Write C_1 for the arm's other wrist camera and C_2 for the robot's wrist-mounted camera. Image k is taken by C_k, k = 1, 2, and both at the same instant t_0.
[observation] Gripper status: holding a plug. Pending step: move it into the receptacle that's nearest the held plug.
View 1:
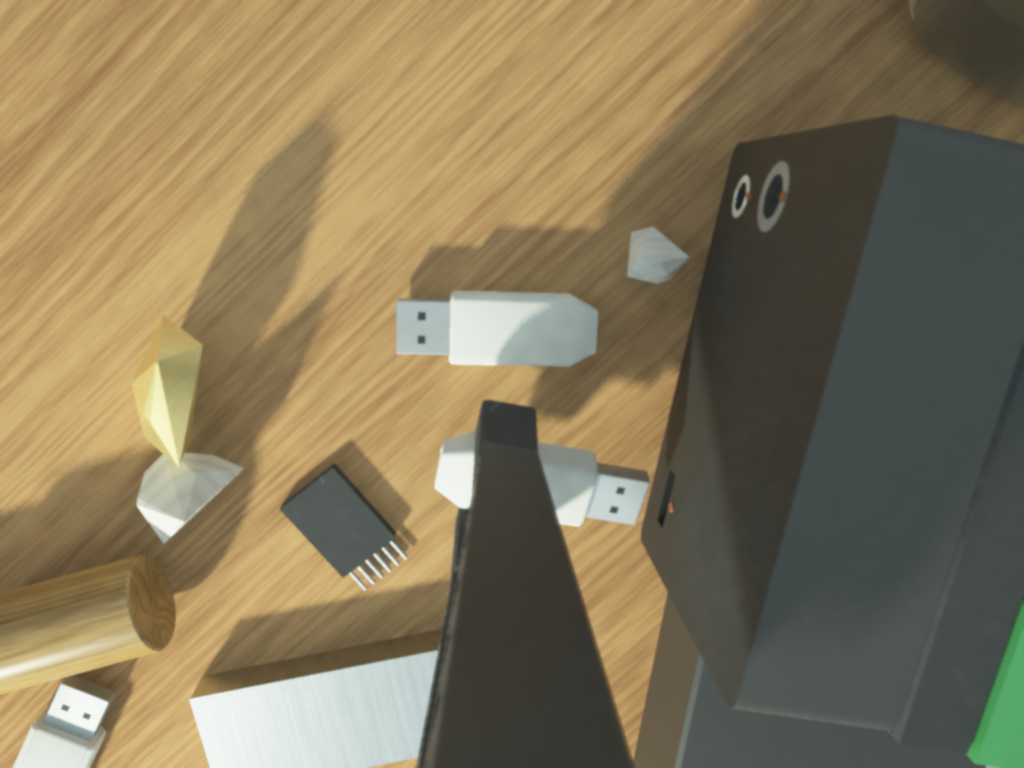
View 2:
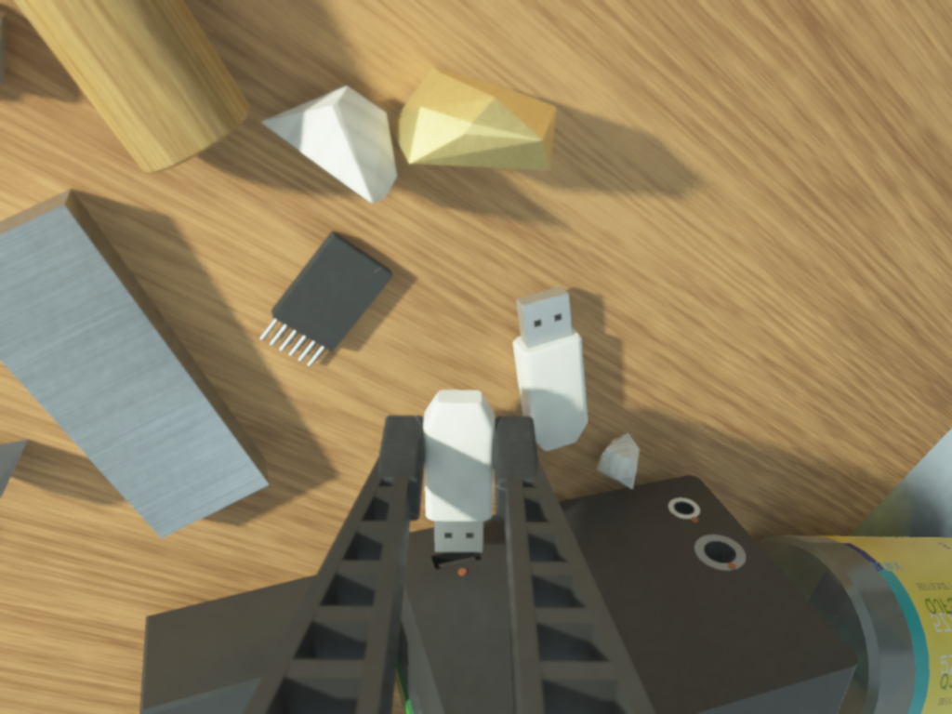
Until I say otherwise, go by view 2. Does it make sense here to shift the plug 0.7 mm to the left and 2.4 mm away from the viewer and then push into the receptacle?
No. Turn the plug 17 degrees anticlockwise, as seen from its back end. Then make that move, and slide it straight in.
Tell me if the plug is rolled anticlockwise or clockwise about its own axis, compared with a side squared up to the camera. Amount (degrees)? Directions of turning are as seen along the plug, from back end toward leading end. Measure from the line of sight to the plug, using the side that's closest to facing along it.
Clockwise, 1 degree
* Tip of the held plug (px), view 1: (641, 498)
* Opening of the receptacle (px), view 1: (666, 498)
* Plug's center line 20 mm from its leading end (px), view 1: (552, 483)
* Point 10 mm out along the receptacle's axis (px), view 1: (622, 491)
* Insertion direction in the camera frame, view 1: [0.98, 0.17, 0.10]
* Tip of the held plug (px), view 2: (459, 546)
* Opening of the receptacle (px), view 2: (456, 557)
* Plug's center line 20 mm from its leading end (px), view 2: (459, 483)
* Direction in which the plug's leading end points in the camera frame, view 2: [-0.01, 0.87, 0.50]
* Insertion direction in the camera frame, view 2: [-0.01, 0.87, 0.50]
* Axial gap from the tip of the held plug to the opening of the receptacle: 6.3 mm
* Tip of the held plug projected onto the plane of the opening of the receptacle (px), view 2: (459, 564)
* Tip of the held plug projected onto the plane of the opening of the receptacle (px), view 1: (668, 502)
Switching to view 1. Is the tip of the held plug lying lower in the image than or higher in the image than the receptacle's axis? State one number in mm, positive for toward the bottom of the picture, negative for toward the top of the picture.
+0.8
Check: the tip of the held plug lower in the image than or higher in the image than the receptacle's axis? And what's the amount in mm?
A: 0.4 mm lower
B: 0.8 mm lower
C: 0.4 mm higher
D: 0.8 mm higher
B
